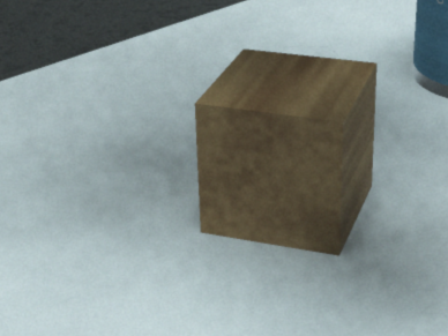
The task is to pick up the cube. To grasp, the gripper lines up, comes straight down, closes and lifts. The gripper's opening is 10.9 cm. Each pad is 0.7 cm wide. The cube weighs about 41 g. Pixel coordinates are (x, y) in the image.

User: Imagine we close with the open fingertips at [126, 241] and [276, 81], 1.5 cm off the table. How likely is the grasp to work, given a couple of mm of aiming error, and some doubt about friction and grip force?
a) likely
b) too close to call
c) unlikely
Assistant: b
